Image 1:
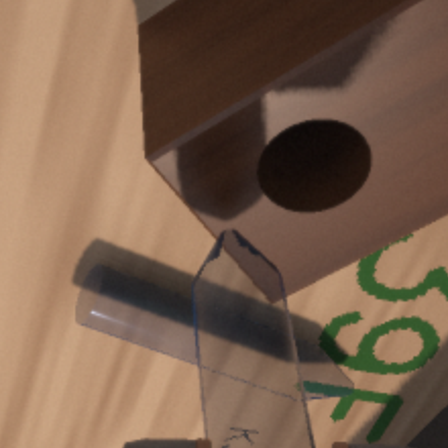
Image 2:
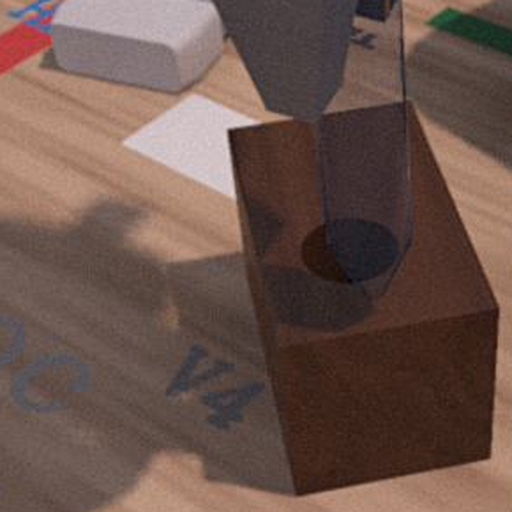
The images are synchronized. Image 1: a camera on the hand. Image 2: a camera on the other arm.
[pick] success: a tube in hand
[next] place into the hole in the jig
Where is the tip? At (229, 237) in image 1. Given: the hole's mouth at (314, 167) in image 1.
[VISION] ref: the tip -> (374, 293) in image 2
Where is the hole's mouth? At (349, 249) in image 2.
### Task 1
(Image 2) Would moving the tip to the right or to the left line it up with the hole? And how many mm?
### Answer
3.1 mm left

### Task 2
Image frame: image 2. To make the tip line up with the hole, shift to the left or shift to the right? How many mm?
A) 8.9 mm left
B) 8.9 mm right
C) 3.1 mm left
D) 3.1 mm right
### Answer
C

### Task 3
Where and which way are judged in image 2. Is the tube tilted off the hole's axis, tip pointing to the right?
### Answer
yes

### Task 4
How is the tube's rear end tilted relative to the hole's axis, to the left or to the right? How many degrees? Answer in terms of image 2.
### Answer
2 degrees left

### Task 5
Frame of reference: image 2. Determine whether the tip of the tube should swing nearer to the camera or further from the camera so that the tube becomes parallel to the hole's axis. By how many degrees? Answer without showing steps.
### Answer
1 degree further

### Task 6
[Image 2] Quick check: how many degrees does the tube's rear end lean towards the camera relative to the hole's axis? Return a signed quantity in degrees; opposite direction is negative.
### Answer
-1

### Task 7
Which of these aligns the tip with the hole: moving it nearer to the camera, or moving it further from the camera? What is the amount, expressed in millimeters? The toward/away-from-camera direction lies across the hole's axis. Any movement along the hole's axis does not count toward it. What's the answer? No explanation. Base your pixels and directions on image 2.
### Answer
12.7 mm further

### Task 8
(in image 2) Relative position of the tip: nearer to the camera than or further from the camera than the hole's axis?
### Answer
nearer
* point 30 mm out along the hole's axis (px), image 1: (357, 342)
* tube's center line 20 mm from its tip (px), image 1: (245, 349)
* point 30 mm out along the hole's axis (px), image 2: (339, 68)
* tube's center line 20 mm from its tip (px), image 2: (364, 172)
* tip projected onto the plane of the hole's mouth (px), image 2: (375, 310)
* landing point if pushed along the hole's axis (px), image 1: (227, 221)
